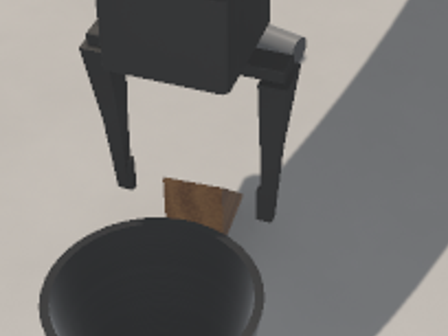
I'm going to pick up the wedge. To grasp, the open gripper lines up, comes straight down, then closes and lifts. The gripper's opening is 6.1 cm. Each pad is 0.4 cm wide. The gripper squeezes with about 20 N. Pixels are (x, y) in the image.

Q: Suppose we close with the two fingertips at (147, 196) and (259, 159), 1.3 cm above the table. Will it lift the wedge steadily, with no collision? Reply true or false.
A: false
